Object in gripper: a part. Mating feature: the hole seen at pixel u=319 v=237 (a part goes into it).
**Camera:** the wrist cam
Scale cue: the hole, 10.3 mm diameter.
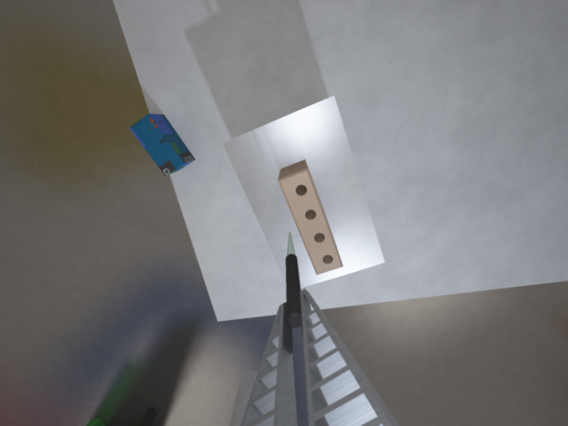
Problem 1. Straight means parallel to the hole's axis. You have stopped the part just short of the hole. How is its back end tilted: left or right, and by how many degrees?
Right, 3°
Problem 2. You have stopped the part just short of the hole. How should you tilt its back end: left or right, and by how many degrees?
Left, 3°
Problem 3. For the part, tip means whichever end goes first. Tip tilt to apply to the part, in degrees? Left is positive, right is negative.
-3°
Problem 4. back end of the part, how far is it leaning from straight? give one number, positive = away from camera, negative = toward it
-2°
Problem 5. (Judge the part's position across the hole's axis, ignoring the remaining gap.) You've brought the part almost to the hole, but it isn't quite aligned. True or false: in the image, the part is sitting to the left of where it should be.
True
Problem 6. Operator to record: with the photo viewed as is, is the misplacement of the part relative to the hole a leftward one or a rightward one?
Leftward
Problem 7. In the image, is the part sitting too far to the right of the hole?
No
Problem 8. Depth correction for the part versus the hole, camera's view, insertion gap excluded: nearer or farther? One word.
farther
